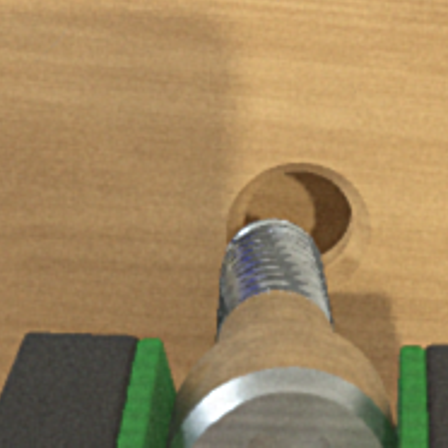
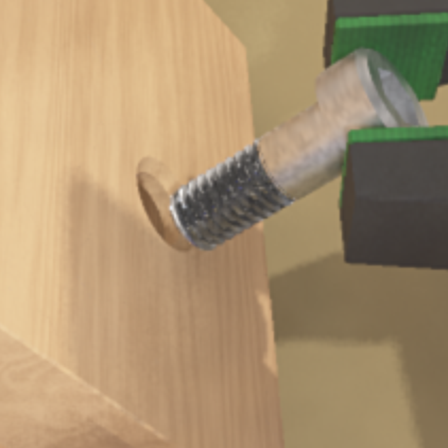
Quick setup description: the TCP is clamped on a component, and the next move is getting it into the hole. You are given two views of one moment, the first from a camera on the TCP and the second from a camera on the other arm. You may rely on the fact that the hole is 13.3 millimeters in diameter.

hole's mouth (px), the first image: [298, 231]
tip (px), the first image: [271, 266]
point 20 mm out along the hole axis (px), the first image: [299, 332]
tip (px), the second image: [190, 221]
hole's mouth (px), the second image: [166, 203]
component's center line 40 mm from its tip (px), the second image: [396, 99]
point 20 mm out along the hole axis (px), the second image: [270, 155]
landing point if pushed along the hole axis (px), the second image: [178, 227]
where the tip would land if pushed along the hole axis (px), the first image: [272, 255]
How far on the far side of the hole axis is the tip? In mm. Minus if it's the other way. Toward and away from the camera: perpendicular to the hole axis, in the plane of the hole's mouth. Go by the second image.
+0.4
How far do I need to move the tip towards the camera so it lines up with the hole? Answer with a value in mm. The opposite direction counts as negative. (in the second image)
+0.4
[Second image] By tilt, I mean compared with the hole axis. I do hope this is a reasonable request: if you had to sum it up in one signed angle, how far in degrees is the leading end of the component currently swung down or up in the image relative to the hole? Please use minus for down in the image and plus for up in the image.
-6°
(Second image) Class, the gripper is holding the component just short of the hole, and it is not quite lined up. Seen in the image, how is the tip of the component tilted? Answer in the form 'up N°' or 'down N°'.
down 6°
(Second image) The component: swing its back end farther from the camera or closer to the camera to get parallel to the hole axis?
farther
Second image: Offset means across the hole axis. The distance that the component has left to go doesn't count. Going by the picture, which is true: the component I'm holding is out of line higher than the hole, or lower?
lower
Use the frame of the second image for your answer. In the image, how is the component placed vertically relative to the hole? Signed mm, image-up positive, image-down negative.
-4.4 mm
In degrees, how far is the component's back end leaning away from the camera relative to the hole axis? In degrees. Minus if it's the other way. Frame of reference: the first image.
-6
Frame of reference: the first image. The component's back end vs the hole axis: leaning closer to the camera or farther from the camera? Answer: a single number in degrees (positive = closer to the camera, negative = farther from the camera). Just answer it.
+6
